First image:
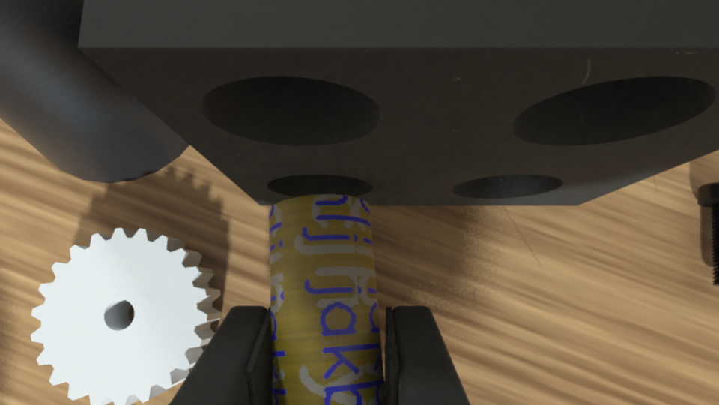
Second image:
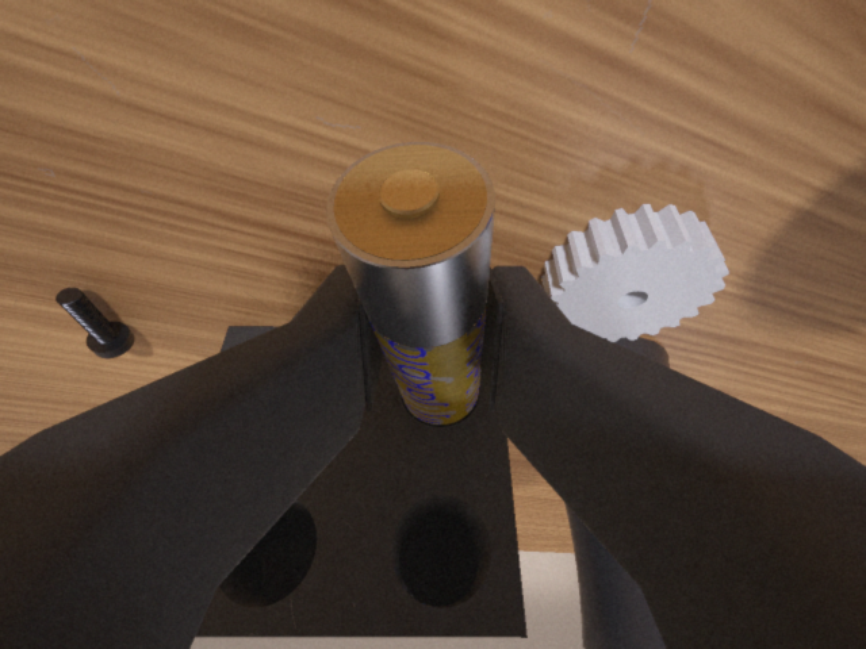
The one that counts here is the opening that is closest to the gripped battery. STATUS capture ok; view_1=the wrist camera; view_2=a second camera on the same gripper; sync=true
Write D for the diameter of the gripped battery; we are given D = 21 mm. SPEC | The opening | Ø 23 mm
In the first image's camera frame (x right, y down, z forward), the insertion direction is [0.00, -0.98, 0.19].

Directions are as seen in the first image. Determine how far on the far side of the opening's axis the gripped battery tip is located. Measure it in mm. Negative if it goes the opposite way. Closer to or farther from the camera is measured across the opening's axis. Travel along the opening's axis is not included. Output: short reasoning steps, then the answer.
The first image: tip at (319, 208), opening at (320, 188)
The second image: tip at (440, 386), opening at (440, 388)
Let g be the gap along the axis, d the offset away from the first image's camera, and s the offset to the right in the first image
s ≈ -0.1 mm
In the first image it looks 4.4 mm out along the axis: 0.97 g + 0.23 d = 4.4
In the second image it looks 0.4 mm out along the axis: 0.42 g + 0.91 d + 0.03 s = 0.4
Solving: g = 5.0 mm, d = -1.9 mm
Answer: -1.9
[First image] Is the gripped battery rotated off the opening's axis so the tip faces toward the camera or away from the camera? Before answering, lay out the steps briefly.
Tip at (319, 208)
30 mm back along its center line: (327, 358)
If it were straight, that would be at (317, 357)
The difference has a component of 2.5 px toward the camera
At about 0.75 px/mm, that's 2.5 / 0.75 = 3.3 mm
Its rear end leans asin(3.3 / 30) = 6° that way, so its tip points away from the camera
Answer: Away
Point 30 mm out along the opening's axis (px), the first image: (318, 331)
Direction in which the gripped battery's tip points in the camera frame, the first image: [-0.08, -0.95, 0.30]
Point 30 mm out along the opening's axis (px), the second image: (442, 330)
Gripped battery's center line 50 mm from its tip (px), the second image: (424, 286)
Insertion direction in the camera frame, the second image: [-0.01, 0.56, 0.83]
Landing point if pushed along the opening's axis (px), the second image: (439, 394)
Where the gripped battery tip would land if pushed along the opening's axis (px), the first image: (320, 186)
